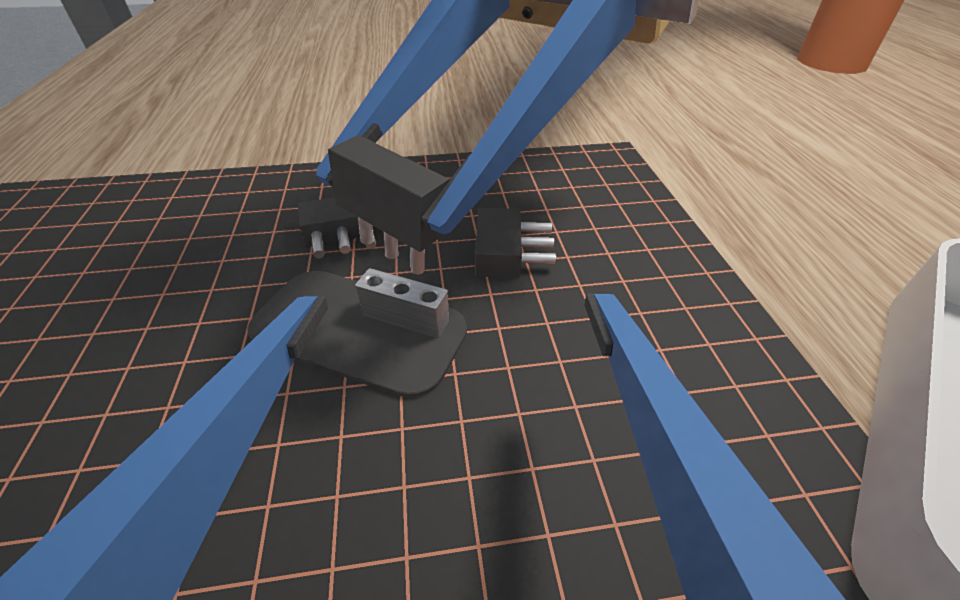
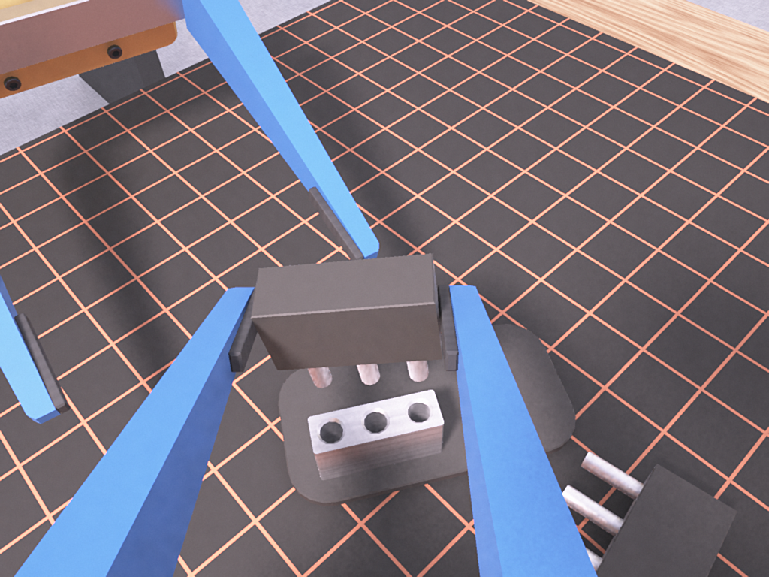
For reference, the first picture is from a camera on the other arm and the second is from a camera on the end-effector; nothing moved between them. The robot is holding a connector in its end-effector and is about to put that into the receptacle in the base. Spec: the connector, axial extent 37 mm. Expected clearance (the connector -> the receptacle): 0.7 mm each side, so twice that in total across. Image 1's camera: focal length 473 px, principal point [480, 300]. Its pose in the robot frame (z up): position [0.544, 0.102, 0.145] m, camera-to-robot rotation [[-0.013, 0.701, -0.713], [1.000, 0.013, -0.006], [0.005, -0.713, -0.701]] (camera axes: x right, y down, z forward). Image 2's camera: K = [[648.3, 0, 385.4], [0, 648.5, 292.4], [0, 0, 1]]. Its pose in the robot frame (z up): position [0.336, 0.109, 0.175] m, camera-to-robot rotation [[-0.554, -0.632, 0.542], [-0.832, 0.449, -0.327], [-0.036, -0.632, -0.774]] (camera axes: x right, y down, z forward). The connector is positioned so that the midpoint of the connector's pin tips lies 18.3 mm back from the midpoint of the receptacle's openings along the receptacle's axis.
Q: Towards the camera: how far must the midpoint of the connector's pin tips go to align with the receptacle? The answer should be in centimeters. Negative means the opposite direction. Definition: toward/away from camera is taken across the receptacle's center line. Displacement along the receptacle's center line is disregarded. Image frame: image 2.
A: 0.25

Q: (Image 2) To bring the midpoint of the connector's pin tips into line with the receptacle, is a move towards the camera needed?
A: yes
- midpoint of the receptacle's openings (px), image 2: [375, 420]
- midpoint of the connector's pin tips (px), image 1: [391, 254]
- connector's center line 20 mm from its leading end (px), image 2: [356, 330]

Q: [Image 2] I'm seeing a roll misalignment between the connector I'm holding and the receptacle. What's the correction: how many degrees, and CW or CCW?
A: 13.5° CCW

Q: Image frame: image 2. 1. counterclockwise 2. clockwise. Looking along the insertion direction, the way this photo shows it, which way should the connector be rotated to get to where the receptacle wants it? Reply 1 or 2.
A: 1

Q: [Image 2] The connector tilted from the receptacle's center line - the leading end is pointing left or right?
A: right
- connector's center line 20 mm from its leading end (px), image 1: [389, 208]
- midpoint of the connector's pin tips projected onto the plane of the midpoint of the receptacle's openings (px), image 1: [397, 291]
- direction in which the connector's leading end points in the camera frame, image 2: [0.14, 0.61, 0.78]
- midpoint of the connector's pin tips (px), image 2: [370, 376]
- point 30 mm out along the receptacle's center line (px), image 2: [369, 358]
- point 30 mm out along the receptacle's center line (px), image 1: [391, 223]
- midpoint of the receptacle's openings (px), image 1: [401, 287]

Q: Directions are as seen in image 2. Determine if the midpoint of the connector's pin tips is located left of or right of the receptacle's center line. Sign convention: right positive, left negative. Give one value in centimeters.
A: -0.01
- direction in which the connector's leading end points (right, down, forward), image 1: [-0.10, 0.68, 0.72]
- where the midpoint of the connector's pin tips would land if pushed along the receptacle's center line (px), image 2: [374, 412]

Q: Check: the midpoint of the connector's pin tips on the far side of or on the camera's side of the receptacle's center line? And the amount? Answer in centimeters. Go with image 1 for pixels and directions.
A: 0.19 cm to the camera's side

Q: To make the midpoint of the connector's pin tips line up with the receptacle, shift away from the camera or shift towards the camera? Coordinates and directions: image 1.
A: away
